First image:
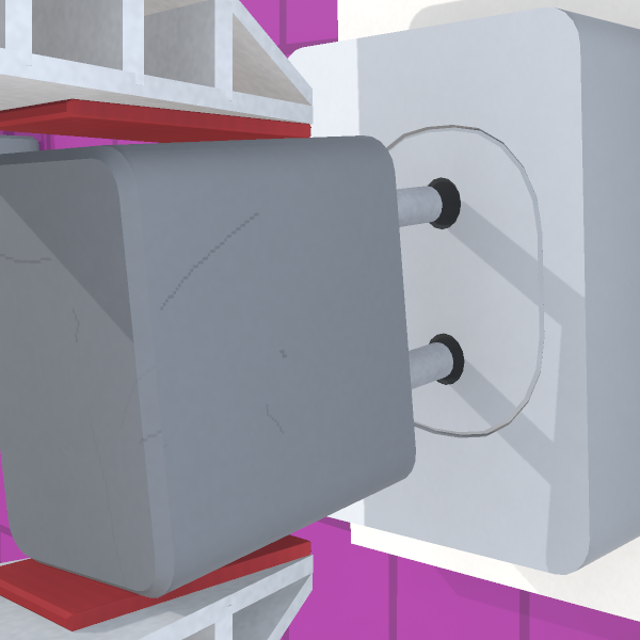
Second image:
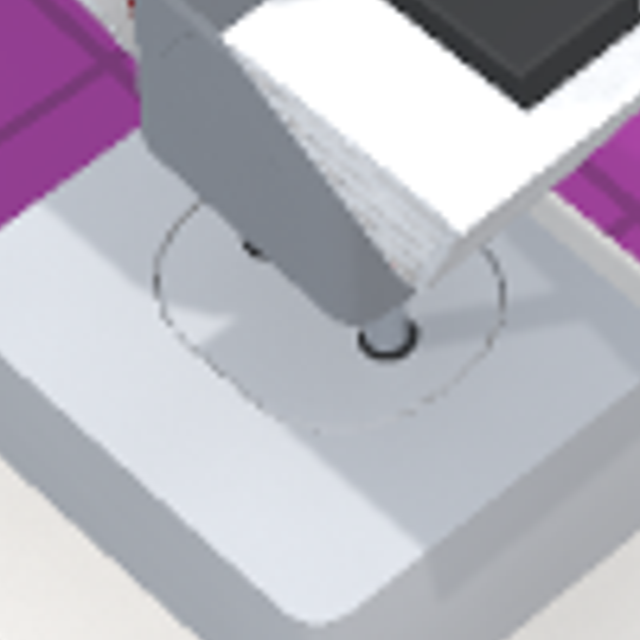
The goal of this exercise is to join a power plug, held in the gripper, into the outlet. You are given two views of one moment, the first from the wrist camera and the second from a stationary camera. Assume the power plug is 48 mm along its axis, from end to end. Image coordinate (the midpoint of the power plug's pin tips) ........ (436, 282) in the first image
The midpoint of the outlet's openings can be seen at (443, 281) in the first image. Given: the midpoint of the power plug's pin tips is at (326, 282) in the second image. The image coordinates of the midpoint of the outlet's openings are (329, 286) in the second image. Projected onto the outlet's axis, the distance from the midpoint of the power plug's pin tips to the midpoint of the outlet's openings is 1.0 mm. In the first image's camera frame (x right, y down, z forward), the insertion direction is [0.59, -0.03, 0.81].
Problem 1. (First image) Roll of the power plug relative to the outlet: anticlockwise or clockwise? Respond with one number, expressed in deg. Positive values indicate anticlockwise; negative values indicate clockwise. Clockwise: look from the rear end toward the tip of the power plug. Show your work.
Across its tip, its midline runs from (429, 186) to (442, 375)
Matched to the outlet, that would run from (429, 186) to (442, 375)
So it's rolled about 0°
Answer: 0
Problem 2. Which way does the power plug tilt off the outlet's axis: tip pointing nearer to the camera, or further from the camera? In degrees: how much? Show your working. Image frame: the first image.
If it were straight, the power plug would be seen about 43° from end-on
It's seen about 40° from end-on
Its rear end leans 43 - 40 = 3° nearer to the camera, so its tip points further from the camera
Answer: 3° further
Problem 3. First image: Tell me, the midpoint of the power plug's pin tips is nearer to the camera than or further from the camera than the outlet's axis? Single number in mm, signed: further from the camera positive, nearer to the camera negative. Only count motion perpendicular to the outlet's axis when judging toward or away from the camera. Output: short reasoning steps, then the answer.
The first image: tip at (436, 282), outlet at (443, 281)
The second image: tip at (326, 282), outlet at (329, 286)
Let g be the gap along the axis, d the offset away from the first image's camera, and s the offset downward in the first image
s ≈ 0.0 mm
In the first image it looks 0.8 mm out along the axis: 0.68 g + 0.74 d = 0.8
In the second image it looks 0.5 mm out along the axis: 0.61 g - 0.49 d - 0.62 s = 0.5
Solving: g = 1.0 mm, d = 0.2 mm
Answer: 0.2
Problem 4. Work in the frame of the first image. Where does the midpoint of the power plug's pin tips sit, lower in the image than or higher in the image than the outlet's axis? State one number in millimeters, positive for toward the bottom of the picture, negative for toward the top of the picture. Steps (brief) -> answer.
Tip at (436, 282), outlet at (443, 281)
Gap along the axis ≈ 1.0 mm
Pushed straight in, it lands at (441, 281)
Its miss has a component of 0.2 px toward the top of the picture
Scale that way ≈ 8.21 px/mm
Offset = 0.2 / 8.21 = 0.0 mm
Answer: 0.0
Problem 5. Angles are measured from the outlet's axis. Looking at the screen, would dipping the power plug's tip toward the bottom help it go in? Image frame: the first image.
Yes
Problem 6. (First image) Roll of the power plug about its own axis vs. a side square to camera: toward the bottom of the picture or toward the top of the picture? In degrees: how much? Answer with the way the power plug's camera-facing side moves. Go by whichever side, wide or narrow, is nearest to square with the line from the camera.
12° down
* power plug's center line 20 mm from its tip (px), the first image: (314, 310)
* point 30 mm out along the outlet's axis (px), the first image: (234, 304)
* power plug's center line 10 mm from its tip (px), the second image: (325, 224)
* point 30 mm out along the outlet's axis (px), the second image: (295, 108)
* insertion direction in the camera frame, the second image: [0.01, 0.68, 0.73]
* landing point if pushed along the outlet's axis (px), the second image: (328, 288)
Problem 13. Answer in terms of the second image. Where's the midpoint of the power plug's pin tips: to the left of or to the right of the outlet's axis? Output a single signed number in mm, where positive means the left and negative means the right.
0.2
